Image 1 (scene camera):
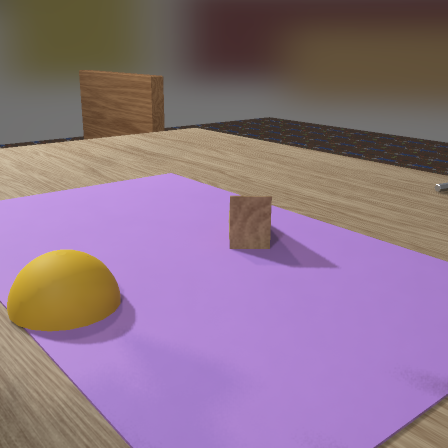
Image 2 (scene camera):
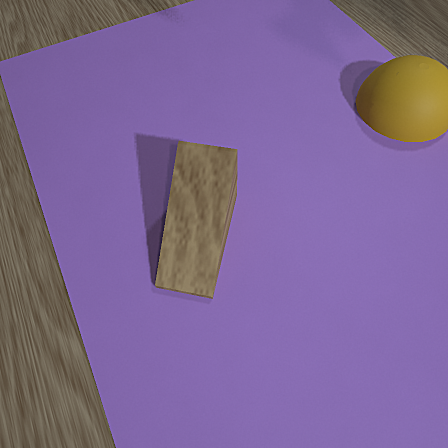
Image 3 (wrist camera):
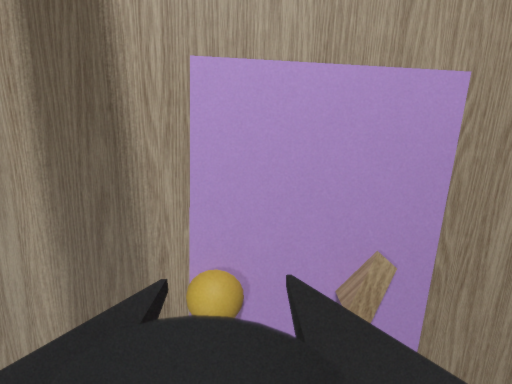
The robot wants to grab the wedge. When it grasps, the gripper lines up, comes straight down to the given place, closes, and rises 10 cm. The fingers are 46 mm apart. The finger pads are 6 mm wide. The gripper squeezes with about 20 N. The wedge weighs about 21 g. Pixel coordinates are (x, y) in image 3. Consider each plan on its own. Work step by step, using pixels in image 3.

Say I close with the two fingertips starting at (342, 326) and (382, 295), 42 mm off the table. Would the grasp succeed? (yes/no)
Way in: clear.
Between the pads: nothing. They close 4 mm short of it.
Answer: no

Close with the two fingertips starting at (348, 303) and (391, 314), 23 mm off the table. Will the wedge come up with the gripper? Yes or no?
Way in: a finger hits the wedge at (350, 312).
Answer: No
